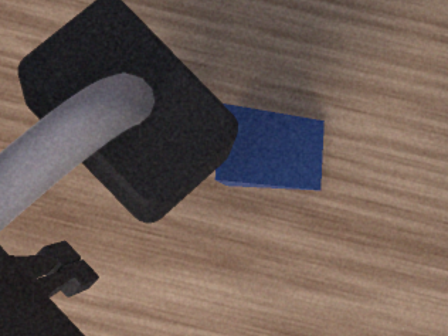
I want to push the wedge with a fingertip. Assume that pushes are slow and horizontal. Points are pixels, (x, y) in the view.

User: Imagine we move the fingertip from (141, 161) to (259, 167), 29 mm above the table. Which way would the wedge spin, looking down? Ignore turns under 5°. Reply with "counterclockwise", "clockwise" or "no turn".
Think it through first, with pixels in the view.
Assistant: In the view, it goes mostly right.
The center of mass is at (259, 149).
The push's line passes below the center of mass.
Pushing right, below the center of mass, turns it counterclockwise.
Answer: counterclockwise
